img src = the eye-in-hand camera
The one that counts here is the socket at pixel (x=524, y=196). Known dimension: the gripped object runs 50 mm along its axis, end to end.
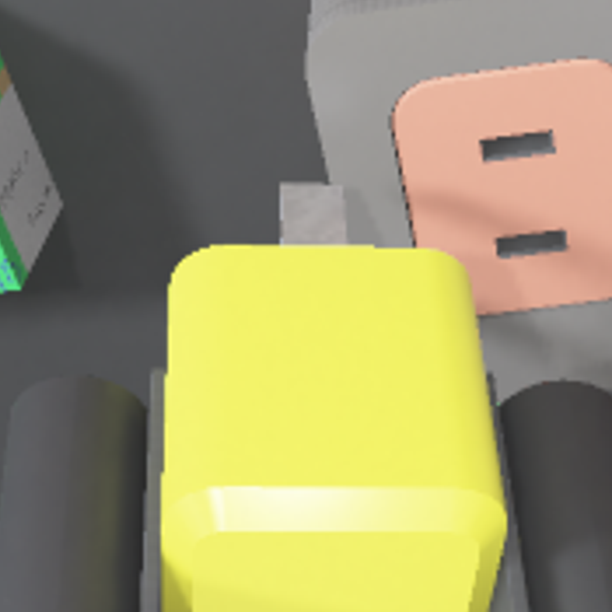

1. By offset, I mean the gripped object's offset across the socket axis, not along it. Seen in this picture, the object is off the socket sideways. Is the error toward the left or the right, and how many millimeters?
Toward the left, 22.9 mm
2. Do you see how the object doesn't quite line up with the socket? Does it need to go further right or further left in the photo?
It needs to go further right.
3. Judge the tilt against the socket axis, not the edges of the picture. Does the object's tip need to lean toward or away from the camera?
It needs to lean away from the camera.
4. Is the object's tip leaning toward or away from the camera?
It's leaning toward the camera.
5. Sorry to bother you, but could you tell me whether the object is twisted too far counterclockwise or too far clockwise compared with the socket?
Clockwise
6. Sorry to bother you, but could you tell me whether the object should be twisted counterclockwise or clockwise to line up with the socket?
Counterclockwise
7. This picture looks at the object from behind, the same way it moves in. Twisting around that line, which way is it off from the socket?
Clockwise.
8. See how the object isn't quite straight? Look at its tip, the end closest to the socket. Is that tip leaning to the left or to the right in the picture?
Left
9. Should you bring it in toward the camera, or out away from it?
In toward the camera
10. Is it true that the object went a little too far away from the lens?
Yes
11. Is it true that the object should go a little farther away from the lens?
No
